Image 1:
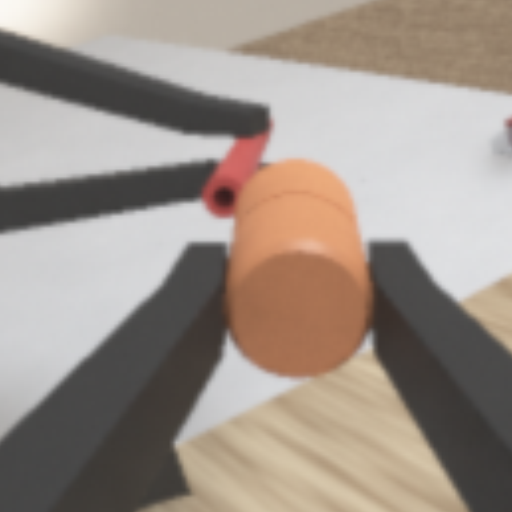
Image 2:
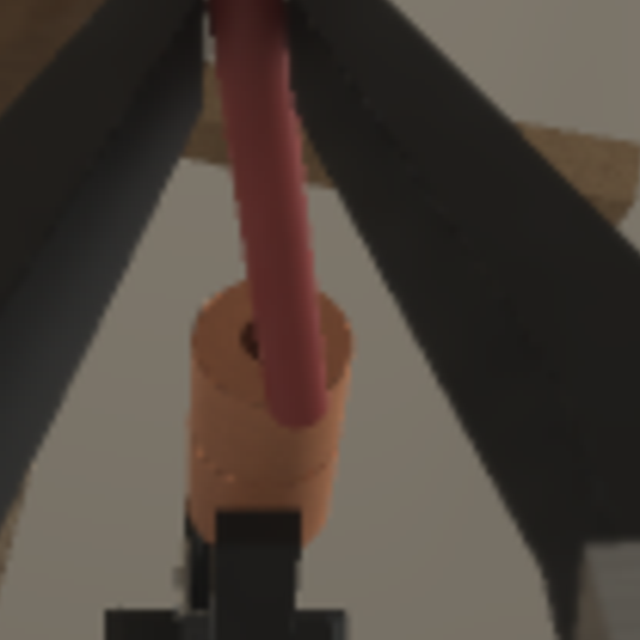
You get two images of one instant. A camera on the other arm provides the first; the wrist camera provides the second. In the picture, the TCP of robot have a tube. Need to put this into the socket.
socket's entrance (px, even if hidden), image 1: (295, 216)
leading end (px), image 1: (224, 197)
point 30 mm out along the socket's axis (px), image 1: (293, 168)
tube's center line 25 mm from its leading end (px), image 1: (234, 176)
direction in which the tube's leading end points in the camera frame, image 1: [-0.02, 0.07, -1.00]
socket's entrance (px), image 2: (273, 338)
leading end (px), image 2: (298, 404)
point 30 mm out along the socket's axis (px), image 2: (286, 187)
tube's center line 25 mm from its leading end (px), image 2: (281, 276)
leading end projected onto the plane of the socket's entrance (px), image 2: (296, 418)
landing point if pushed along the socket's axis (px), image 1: (223, 203)
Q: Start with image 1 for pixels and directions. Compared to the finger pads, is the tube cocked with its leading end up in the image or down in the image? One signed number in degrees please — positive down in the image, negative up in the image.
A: -5
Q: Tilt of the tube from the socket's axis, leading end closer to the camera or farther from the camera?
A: closer
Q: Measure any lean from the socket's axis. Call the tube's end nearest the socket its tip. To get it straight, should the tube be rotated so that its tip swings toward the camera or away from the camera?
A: Away from the camera
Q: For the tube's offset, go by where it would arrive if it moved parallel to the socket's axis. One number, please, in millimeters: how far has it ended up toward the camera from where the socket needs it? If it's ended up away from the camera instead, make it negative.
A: +1.5 mm
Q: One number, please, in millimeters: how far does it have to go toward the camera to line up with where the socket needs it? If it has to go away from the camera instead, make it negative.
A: -1.5 mm
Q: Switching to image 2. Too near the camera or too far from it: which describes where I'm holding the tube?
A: Too near the camera.
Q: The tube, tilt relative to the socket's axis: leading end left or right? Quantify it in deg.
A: 8° right
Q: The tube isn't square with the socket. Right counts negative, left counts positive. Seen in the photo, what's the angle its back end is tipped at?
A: 8°
